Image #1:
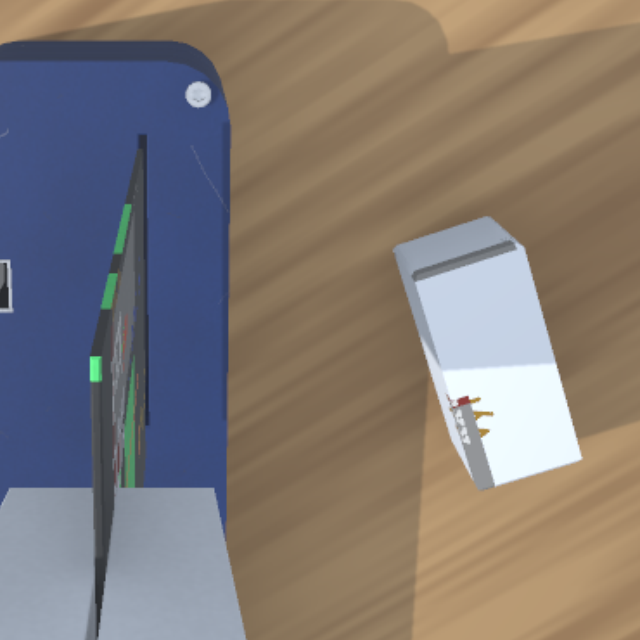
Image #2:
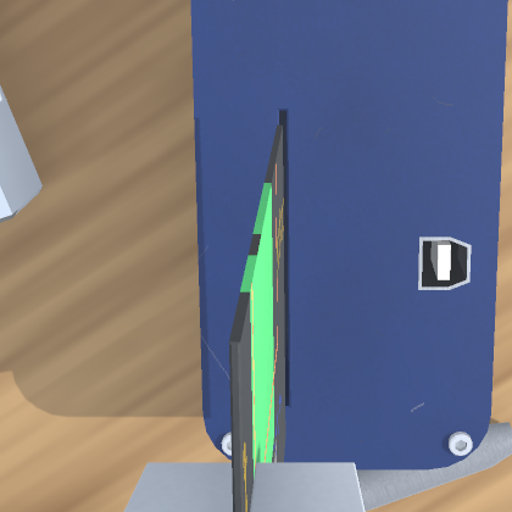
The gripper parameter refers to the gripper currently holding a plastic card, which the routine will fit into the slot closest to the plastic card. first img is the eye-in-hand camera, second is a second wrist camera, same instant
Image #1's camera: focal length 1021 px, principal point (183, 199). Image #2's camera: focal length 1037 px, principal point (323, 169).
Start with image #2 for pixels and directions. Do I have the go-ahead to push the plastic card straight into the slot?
Yes. It's lined up and straight, so guide it straight in.
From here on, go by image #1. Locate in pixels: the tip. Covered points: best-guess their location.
(141, 308)
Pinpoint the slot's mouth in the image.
(144, 286)
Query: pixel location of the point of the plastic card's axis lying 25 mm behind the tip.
(134, 368)
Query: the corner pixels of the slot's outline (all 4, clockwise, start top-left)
(139, 141), (146, 141), (149, 421), (142, 421)
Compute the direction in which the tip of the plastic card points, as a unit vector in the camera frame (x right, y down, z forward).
[0.00, -0.24, 0.97]
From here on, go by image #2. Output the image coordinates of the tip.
(281, 286)
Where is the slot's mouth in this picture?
(284, 263)
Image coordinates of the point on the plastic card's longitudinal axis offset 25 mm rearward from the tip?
(274, 347)
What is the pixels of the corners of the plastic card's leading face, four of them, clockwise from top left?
(277, 133), (282, 133), (285, 428), (280, 428)
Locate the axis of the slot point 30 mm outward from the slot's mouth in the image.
(276, 329)
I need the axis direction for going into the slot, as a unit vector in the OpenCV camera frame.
[0.00, -0.23, 0.97]
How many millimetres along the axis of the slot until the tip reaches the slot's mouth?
11.4 mm
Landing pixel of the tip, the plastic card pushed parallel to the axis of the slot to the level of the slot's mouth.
(284, 264)
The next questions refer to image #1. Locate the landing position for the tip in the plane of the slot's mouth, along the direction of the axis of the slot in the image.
(144, 285)
